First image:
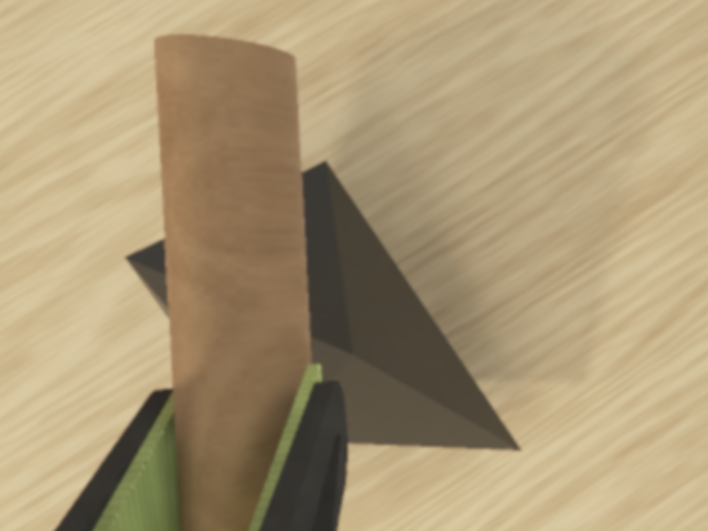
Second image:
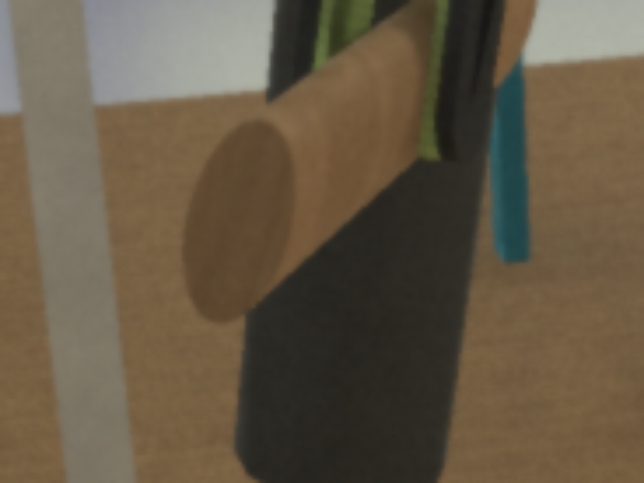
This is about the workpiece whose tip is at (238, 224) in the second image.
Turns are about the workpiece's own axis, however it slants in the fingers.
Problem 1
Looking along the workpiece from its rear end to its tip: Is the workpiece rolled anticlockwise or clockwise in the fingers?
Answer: Anticlockwise

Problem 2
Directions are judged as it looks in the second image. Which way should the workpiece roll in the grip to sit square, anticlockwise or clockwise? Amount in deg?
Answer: 17 deg anticlockwise
